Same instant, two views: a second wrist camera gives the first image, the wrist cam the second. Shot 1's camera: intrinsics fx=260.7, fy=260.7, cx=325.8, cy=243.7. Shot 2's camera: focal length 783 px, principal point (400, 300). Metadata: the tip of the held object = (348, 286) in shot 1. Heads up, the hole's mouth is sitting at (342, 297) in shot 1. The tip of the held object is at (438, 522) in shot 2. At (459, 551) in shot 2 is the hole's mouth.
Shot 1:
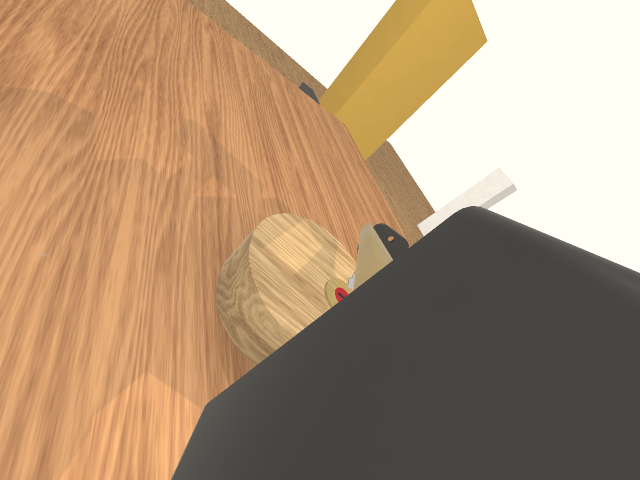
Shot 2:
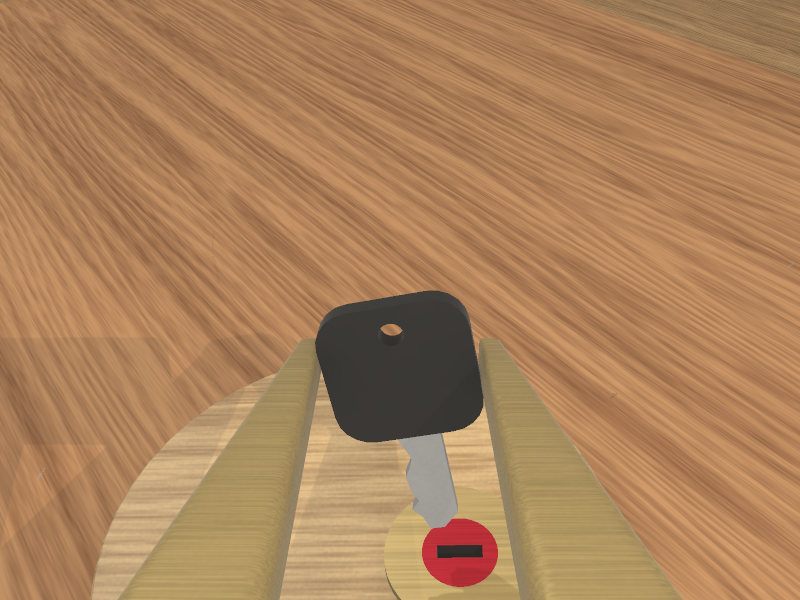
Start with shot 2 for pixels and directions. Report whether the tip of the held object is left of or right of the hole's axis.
left
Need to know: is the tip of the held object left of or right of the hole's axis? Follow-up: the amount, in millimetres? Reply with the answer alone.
left, 3.7 mm
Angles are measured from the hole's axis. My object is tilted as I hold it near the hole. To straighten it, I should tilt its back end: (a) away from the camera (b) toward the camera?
b
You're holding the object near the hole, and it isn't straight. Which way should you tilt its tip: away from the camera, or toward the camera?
away
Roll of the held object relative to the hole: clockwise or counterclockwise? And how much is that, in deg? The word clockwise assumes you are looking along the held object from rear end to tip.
counterclockwise, 2°
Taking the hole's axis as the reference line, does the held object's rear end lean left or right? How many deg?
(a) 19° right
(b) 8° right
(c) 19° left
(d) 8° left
d
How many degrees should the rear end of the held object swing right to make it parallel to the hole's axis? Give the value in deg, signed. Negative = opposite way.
8
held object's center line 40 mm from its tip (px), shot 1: (390, 239)
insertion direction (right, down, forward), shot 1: [-0.66, 0.55, 0.51]
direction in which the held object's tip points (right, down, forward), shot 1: [-0.58, 0.75, 0.31]
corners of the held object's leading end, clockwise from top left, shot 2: (431, 519), (444, 517), (444, 526), (431, 528)
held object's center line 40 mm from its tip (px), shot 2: (392, 332)
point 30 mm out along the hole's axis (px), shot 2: (456, 452)
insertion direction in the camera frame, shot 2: [0.07, 0.75, 0.66]
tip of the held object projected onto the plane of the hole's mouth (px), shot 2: (439, 550)
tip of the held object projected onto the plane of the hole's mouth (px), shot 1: (338, 293)
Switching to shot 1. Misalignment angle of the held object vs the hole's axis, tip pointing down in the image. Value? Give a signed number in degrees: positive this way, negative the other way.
14
